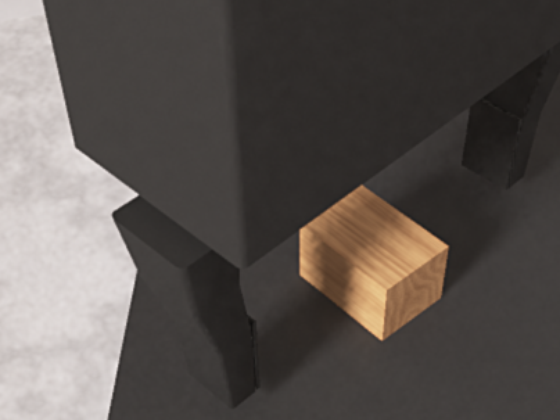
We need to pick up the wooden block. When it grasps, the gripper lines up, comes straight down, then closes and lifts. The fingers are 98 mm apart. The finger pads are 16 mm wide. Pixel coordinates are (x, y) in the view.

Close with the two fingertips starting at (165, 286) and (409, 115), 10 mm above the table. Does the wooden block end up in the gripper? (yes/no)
no
